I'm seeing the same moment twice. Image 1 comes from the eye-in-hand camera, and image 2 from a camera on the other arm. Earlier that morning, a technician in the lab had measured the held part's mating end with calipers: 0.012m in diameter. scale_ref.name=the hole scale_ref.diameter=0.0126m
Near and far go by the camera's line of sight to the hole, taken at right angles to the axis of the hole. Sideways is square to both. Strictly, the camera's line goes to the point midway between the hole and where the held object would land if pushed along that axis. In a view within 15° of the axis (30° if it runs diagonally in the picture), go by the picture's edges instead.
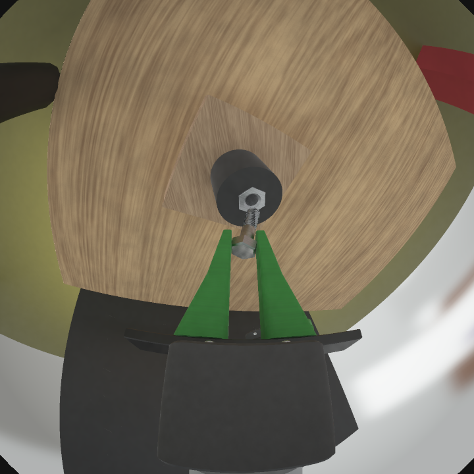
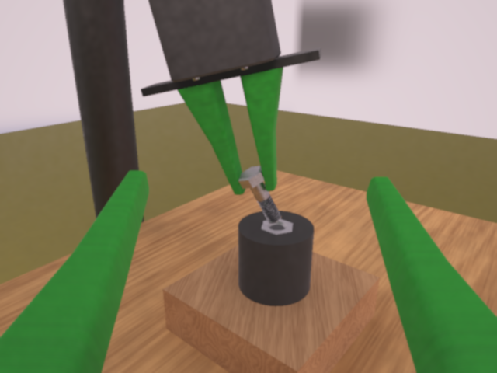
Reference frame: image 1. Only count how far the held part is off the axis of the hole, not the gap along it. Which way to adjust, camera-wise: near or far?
Near.
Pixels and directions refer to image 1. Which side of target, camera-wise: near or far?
Far.
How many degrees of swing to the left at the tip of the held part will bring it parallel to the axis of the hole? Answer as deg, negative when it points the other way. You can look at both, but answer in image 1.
27
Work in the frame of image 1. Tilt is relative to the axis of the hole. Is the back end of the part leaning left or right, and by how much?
Left, 27°
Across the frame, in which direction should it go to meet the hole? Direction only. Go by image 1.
right
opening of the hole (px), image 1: (252, 201)
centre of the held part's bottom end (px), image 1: (253, 212)
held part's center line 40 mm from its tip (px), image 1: (244, 246)
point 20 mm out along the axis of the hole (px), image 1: (258, 212)
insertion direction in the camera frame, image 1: [-0.21, -0.63, 0.74]
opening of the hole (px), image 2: (277, 225)
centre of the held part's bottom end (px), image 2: (275, 219)
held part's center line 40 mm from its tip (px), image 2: (253, 178)
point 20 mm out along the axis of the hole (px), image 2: (278, 203)
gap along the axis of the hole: 9 mm
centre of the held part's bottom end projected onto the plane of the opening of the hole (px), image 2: (274, 229)
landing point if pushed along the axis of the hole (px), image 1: (250, 207)
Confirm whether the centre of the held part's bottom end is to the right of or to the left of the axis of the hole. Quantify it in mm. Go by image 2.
left, 2 mm
